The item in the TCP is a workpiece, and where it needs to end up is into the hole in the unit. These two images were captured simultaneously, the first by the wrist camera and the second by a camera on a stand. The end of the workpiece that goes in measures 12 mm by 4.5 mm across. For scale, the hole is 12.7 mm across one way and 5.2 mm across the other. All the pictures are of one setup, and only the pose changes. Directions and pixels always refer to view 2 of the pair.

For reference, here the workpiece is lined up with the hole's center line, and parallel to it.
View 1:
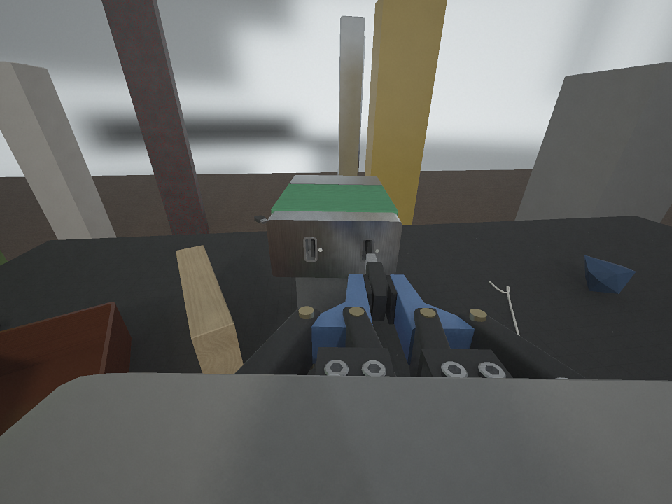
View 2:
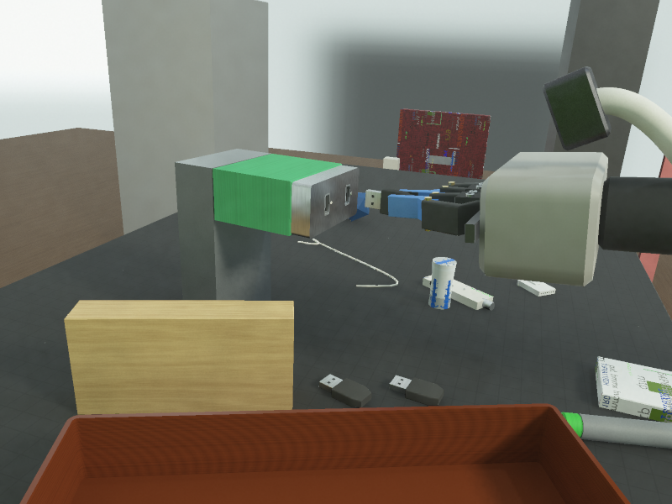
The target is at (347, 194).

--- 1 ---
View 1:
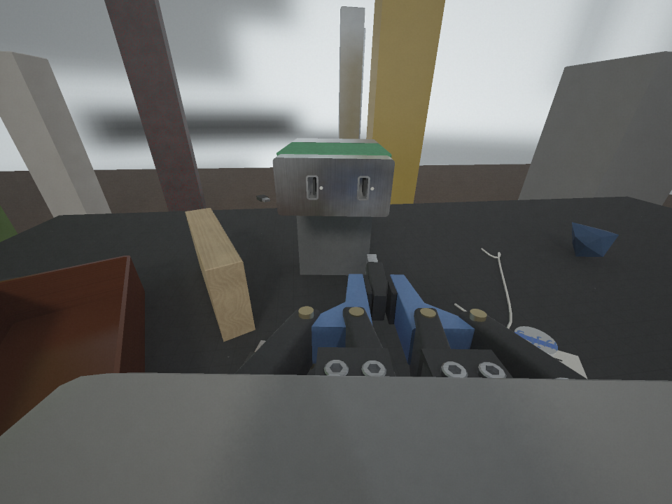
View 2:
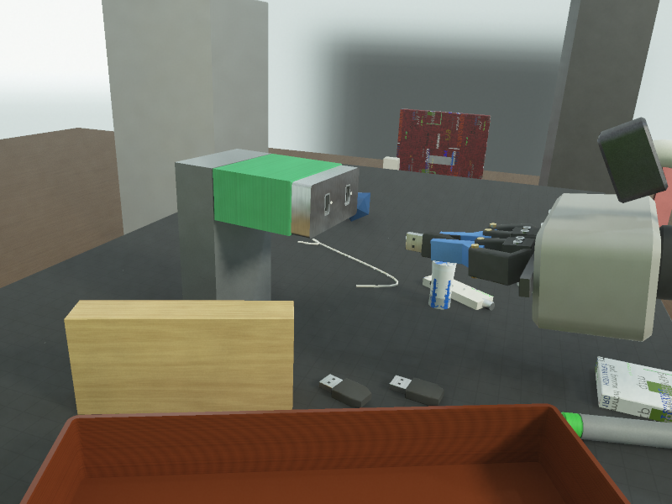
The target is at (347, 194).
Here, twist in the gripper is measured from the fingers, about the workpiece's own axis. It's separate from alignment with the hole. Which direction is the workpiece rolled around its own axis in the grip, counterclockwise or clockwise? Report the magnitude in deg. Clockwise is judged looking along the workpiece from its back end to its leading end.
0.0°

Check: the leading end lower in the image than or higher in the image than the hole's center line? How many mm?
24 mm lower

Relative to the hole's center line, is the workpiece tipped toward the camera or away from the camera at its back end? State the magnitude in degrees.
0.9° toward

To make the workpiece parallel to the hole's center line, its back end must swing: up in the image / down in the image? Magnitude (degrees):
0.8° down

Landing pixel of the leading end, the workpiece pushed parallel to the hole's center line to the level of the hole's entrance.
(346, 228)

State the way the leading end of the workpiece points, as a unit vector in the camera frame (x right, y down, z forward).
[-0.88, -0.18, 0.43]
